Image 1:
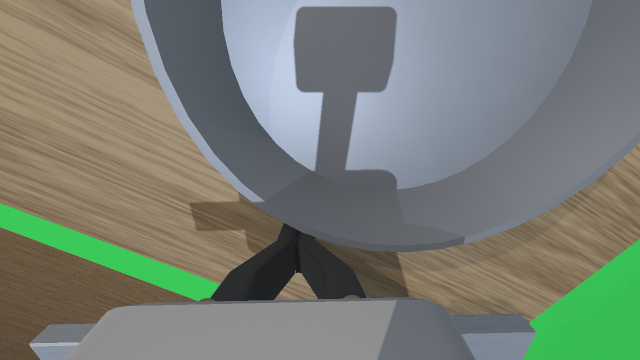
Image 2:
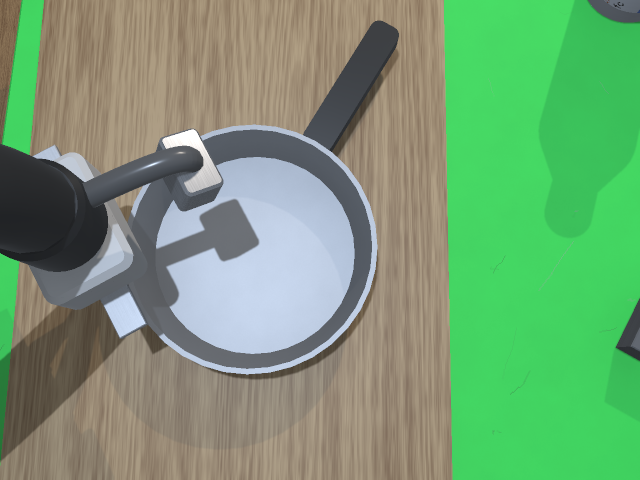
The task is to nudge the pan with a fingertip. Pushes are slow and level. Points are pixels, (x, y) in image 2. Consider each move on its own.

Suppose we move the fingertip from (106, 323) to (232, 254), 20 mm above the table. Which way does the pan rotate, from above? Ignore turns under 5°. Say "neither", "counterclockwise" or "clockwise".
neither

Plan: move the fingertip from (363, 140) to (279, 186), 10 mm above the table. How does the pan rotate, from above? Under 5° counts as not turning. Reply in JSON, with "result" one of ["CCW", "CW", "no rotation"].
{"result": "CCW"}

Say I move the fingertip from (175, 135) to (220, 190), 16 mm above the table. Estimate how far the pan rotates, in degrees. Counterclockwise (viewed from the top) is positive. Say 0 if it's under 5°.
0
